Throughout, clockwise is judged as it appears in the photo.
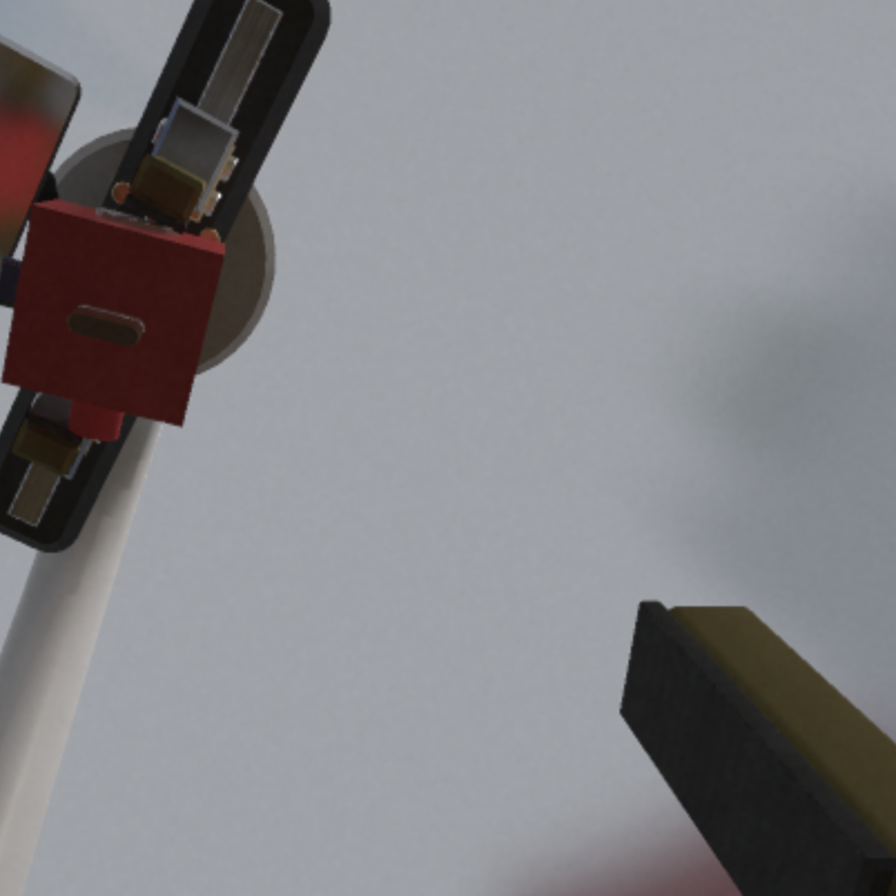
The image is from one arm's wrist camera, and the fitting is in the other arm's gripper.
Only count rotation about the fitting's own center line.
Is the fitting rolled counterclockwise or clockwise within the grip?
counterclockwise

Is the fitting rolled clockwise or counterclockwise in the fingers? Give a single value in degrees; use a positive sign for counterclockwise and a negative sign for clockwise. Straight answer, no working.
13
